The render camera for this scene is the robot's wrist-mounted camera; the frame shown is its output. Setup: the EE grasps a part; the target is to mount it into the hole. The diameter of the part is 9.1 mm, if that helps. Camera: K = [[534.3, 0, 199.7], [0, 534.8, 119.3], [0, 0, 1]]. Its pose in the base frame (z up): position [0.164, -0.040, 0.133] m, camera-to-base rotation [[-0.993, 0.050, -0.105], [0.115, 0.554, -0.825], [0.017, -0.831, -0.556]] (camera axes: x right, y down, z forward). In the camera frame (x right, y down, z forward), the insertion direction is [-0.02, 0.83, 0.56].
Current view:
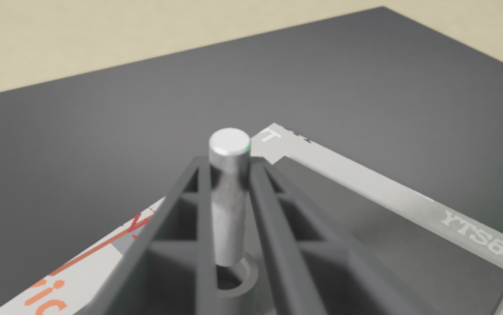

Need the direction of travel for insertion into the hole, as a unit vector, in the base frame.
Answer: [0.00, 0.00, -1.00]
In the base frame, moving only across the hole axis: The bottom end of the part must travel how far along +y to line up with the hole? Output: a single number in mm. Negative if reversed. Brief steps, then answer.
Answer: Move right ≈ -0.1 mm, along [-0.98, 0.20, 0.00]
Move to the far side ≈ 0.5 mm, along [-0.20, -0.98, 0.00]
y: -0.1 × 0.2 + 0.5 × -0.98 = -0.5 mm
=> -0.5
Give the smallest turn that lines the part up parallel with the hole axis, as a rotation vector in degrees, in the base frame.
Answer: [3, -1, 0]
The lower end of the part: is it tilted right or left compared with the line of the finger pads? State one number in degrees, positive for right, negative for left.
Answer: 0
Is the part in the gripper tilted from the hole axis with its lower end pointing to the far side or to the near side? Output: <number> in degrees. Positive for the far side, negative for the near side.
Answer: +3
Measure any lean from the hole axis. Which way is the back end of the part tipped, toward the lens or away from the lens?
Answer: Toward the lens
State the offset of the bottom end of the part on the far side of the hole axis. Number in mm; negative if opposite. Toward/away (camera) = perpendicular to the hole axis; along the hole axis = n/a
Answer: -0.5
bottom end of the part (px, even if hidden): (225, 253)
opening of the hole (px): (224, 269)
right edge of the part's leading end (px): (241, 254)
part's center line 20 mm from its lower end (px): (228, 197)
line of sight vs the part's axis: 40°
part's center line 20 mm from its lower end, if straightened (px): (229, 194)
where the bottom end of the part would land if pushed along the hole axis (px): (224, 270)
